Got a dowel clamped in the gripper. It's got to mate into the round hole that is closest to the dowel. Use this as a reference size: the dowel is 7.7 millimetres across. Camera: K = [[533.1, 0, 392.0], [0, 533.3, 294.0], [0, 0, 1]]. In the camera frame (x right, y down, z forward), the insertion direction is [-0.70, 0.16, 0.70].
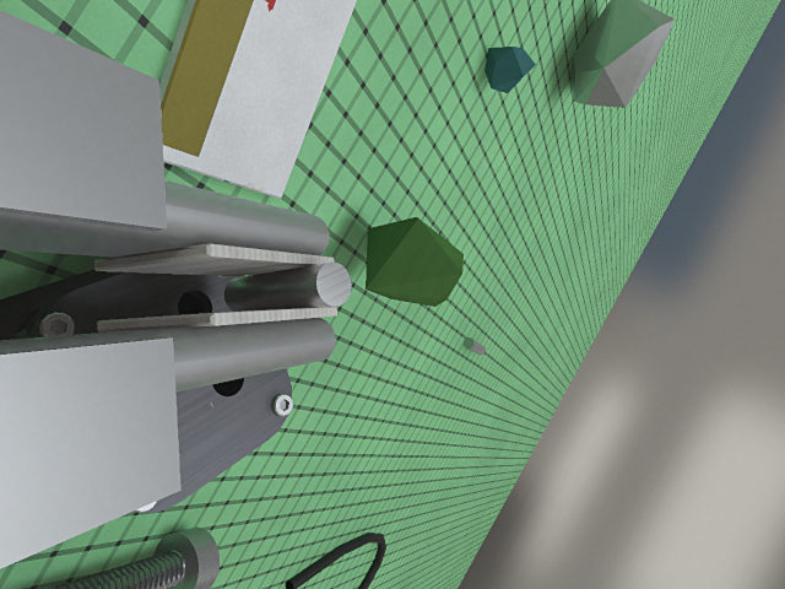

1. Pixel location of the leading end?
[240, 295]
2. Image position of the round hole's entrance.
[195, 307]
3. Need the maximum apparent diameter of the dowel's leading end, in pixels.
36 px
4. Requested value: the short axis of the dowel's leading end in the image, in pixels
32 px
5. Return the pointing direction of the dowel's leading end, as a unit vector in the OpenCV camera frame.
[-0.71, 0.06, 0.70]
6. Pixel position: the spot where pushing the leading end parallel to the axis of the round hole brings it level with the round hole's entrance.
[217, 302]
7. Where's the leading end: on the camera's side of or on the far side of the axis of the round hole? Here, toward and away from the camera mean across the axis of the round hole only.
far side
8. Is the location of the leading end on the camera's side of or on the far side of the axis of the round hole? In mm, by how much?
far side, 5.4 mm
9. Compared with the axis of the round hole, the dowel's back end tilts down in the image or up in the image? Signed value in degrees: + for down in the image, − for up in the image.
6
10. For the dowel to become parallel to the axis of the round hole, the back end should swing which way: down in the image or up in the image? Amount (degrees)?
up, 6°
